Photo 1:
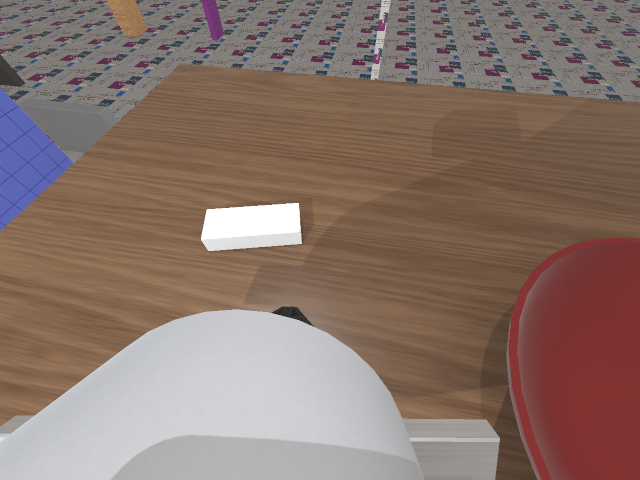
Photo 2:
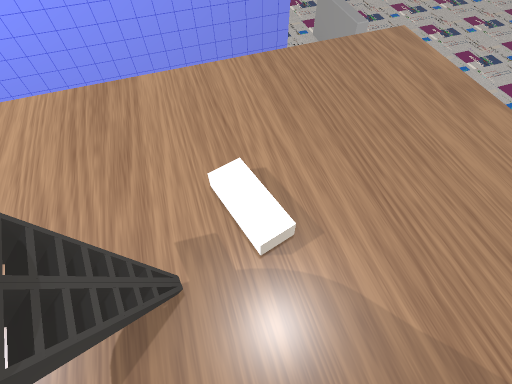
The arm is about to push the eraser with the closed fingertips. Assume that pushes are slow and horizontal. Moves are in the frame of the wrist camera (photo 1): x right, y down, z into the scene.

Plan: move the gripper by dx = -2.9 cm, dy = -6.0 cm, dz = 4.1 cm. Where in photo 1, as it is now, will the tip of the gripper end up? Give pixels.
[253, 208]

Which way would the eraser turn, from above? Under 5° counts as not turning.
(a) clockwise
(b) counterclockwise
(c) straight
b
